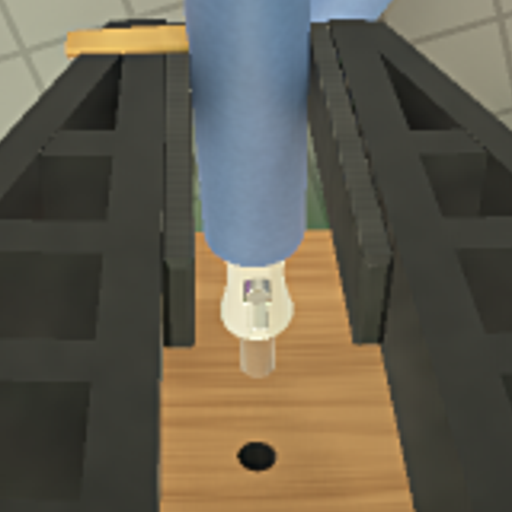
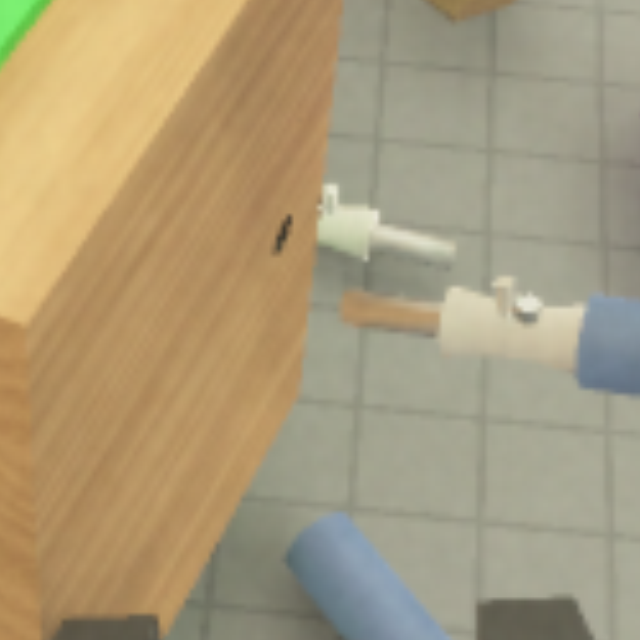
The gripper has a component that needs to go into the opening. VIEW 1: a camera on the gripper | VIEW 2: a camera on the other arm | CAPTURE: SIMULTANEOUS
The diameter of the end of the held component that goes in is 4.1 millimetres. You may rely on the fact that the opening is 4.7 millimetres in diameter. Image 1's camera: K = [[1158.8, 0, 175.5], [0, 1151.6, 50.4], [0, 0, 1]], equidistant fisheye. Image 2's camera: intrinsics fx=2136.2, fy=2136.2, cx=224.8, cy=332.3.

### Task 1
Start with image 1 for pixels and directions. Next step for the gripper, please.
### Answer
Swing the component's back end 3 deg right and 14 deg farther from the camera, pivoting on its tip. Move the component 0.7 mm right and 7.5 mm closer to the camera. Then slide it straight in.
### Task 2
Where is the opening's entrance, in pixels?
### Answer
(257, 456)
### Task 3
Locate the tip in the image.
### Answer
(257, 364)
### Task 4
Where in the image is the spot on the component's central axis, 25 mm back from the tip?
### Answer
(254, 239)
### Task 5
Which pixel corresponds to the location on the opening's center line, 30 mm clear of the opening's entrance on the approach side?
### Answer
(270, 268)
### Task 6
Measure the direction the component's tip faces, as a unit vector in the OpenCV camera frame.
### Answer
[0.07, 0.71, 0.70]
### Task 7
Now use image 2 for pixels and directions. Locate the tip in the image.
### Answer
(345, 306)
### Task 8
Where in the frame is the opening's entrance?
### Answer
(282, 235)
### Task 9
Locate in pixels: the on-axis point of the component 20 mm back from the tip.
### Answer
(521, 331)
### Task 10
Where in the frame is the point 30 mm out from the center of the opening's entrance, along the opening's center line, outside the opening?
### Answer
(543, 330)
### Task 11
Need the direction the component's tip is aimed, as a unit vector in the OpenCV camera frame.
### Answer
[-0.92, -0.14, 0.36]
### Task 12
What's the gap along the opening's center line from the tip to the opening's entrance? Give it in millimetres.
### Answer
8.1 mm
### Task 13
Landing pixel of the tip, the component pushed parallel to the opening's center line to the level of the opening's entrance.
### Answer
(278, 281)
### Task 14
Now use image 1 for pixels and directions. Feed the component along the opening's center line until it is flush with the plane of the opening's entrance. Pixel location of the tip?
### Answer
(254, 409)
